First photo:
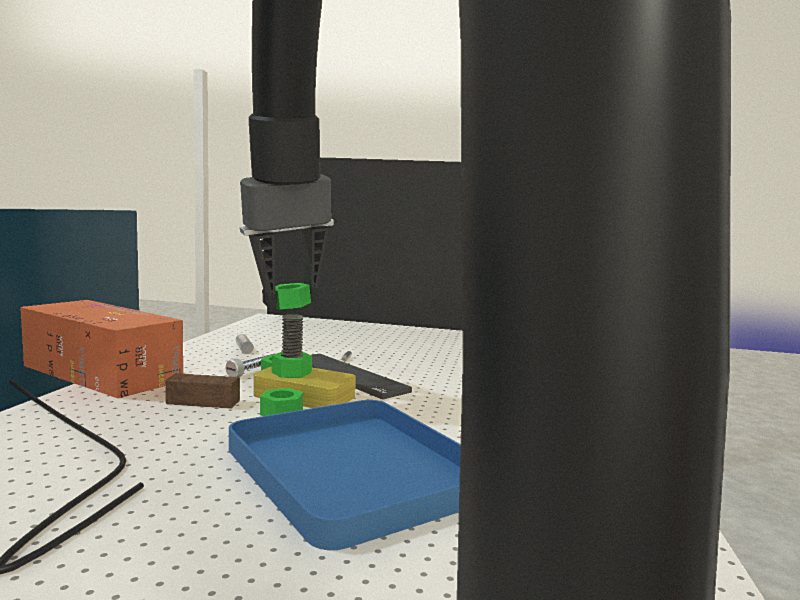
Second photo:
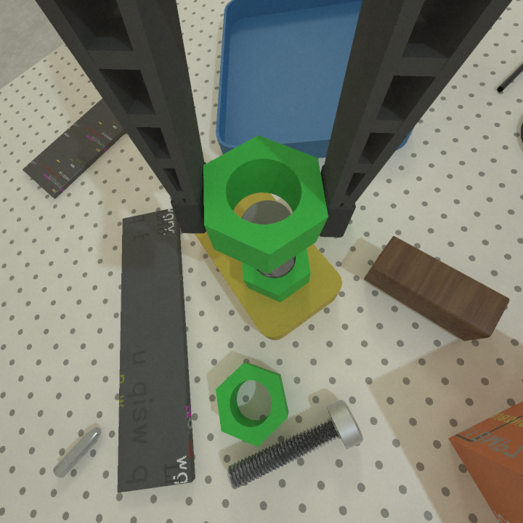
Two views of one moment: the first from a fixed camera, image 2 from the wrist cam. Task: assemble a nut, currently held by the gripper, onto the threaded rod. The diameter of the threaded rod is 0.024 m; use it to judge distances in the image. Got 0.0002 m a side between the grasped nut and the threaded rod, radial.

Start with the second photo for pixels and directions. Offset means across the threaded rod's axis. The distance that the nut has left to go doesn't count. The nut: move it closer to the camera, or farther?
Farther

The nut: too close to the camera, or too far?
Too close

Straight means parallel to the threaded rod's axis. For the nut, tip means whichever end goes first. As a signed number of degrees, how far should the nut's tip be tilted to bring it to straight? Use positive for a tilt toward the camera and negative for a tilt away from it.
+2°

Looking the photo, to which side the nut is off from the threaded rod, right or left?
Left

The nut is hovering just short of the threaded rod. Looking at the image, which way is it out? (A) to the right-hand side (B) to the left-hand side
B

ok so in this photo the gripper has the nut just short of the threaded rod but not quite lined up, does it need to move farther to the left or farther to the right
farther to the right

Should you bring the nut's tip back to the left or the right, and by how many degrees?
The right, 7°

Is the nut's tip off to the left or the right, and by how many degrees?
The left, 7°

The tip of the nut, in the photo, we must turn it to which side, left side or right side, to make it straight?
right
